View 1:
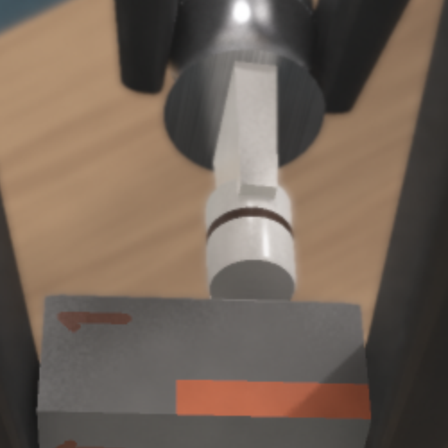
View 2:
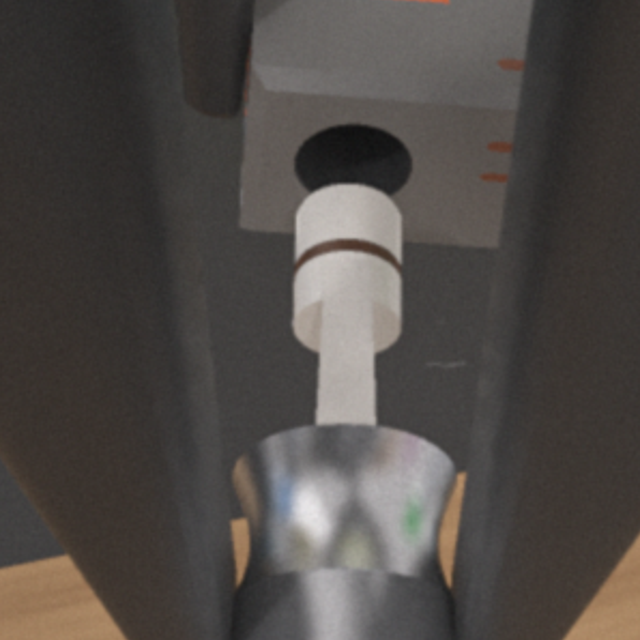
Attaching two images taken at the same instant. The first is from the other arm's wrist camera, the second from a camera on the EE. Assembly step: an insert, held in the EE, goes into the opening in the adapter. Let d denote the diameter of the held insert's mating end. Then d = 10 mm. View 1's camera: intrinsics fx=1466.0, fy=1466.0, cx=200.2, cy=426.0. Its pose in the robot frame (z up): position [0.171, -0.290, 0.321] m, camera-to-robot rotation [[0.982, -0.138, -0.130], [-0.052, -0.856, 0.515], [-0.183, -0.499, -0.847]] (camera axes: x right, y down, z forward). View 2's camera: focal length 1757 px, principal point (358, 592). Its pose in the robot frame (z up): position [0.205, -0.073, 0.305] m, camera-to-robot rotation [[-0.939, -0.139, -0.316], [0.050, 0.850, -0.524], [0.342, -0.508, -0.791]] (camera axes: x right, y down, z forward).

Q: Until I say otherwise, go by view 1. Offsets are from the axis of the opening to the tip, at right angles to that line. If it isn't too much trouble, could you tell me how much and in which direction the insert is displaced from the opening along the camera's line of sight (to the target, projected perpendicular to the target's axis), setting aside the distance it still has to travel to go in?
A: 2 mm toward the camera
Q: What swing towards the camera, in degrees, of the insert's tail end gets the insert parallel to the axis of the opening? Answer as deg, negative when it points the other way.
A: 3
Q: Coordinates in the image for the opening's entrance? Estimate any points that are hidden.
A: (247, 355)
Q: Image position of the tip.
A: (252, 289)
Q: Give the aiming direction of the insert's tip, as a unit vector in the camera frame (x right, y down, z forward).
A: [0.01, 0.79, -0.61]
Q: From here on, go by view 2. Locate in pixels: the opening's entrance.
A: (353, 165)
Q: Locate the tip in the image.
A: (348, 215)
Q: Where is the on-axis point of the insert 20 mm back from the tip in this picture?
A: (346, 392)
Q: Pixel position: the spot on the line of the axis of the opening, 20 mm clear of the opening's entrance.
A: (352, 328)
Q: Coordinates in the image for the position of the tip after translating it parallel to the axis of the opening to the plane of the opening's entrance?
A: (348, 153)
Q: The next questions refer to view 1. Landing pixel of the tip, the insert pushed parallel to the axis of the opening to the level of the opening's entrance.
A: (254, 345)
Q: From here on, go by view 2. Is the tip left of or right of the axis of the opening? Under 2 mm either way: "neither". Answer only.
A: neither
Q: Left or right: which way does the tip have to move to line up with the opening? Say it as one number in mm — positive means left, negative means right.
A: 0
